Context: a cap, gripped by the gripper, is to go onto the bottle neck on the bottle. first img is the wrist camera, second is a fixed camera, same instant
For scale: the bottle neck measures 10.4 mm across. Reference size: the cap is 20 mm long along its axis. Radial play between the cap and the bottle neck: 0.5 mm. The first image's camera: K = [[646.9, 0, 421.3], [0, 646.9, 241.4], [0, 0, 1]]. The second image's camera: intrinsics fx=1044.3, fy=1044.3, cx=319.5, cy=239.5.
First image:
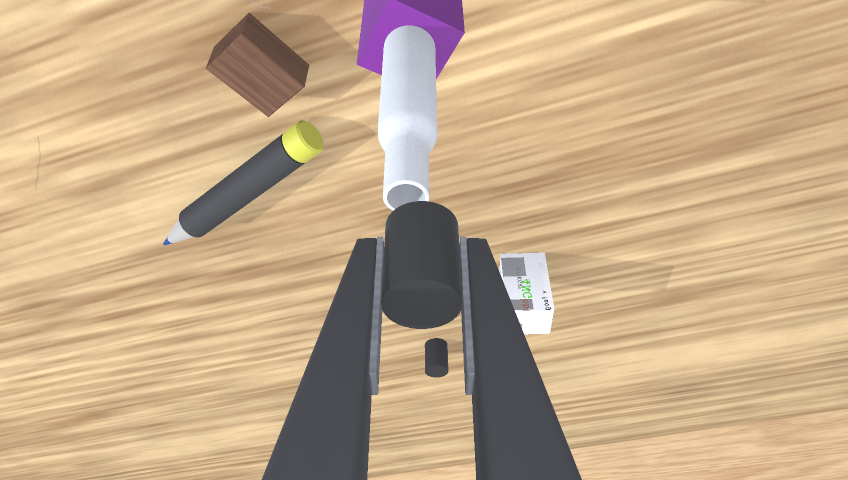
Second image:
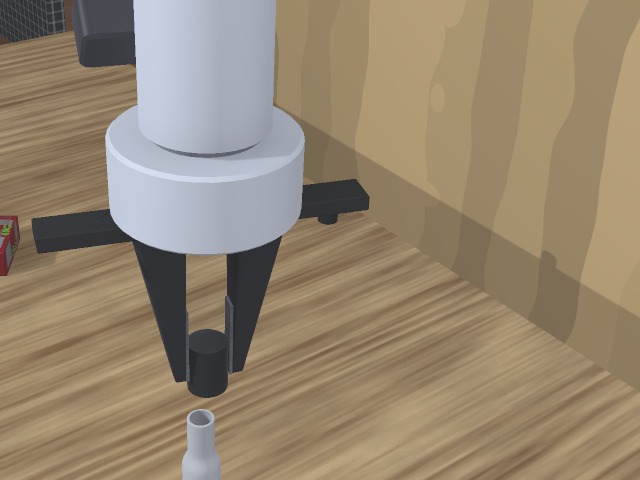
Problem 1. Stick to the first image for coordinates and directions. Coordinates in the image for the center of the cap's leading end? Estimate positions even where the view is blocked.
(421, 226)
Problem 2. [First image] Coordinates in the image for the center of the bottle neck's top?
(406, 198)
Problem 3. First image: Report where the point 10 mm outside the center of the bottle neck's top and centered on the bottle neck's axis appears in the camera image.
(405, 230)
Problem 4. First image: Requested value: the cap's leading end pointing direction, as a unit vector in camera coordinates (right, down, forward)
[0.00, -0.73, 0.68]
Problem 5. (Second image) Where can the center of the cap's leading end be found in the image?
(207, 385)
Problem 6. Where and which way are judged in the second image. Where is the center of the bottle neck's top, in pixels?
(200, 417)
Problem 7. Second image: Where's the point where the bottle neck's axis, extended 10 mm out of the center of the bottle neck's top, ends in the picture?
(200, 397)
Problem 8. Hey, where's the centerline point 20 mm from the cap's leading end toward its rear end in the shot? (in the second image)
(206, 341)
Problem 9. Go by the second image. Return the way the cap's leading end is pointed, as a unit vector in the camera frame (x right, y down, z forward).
[-0.04, 0.86, 0.51]
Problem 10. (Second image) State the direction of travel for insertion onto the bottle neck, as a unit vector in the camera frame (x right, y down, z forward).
[-0.05, 0.85, 0.52]
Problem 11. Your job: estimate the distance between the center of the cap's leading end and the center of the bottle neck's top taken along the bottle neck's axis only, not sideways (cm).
1.20 cm
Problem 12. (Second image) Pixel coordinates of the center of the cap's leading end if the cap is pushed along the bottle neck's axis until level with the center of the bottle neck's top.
(207, 410)
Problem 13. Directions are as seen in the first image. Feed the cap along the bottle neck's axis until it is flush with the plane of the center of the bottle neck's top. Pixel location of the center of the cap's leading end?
(421, 186)
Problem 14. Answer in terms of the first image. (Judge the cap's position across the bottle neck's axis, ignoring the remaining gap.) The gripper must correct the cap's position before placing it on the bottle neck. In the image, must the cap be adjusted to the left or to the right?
To the left
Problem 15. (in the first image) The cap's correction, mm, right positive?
-3.5 mm
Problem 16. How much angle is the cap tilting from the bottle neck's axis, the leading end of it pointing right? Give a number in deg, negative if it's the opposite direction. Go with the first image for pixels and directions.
0
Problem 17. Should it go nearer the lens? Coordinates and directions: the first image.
No
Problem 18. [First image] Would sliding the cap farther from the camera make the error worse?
No
